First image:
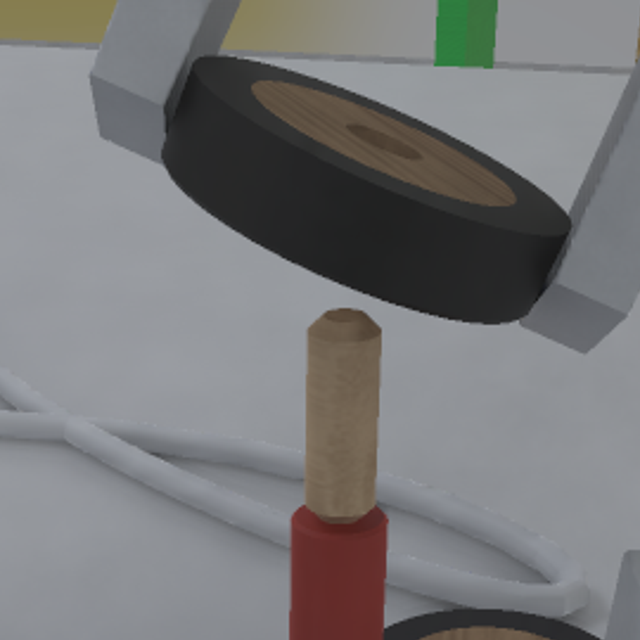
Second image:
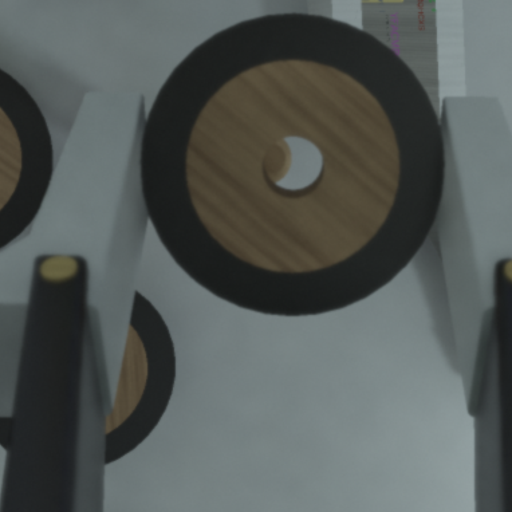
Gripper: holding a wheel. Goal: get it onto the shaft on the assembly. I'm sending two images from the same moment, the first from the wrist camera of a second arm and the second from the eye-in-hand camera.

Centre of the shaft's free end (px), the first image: (344, 315)
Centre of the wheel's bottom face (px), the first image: (346, 231)
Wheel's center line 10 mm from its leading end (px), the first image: (379, 154)
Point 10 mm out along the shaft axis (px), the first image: (347, 236)
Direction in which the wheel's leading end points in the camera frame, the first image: [-0.35, 0.79, 0.50]
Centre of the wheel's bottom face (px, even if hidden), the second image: (293, 160)
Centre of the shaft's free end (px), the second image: (271, 158)
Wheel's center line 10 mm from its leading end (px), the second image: (293, 166)
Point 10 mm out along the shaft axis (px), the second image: (291, 160)
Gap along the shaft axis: 10.5 mm
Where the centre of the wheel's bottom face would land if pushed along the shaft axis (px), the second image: (271, 158)
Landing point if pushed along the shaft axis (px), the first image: (344, 315)

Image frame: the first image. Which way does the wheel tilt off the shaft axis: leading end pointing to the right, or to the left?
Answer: Left

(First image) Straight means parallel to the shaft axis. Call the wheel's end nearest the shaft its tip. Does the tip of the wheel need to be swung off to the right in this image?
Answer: Yes.

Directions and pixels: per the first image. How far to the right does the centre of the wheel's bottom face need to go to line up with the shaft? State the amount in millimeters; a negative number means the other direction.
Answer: 0.1

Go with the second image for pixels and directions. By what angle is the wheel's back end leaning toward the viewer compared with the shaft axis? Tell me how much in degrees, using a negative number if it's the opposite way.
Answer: 21.3

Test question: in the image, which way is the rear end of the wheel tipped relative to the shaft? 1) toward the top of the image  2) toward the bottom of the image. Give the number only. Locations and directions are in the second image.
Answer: 2

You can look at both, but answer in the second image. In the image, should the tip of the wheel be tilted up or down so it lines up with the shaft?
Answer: down
